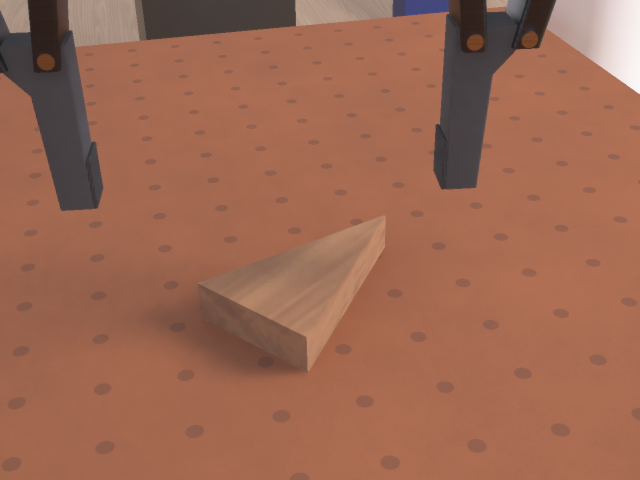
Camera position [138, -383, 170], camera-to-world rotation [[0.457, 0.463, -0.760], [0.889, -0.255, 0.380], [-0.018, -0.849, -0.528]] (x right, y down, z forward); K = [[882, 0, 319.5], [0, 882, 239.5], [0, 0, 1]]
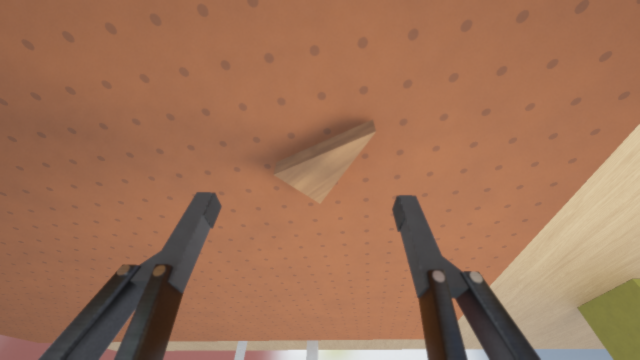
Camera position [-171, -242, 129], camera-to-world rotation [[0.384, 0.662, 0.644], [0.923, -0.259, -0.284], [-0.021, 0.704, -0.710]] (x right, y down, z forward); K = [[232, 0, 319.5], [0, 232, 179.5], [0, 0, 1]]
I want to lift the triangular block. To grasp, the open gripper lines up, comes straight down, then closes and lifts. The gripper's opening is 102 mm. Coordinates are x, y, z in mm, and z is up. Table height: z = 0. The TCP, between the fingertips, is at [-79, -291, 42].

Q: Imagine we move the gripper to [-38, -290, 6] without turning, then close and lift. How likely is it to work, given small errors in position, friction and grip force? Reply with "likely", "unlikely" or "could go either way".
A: could go either way

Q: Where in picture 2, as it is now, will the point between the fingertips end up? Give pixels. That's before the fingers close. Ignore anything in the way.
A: [331, 197]

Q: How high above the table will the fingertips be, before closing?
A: 6 mm
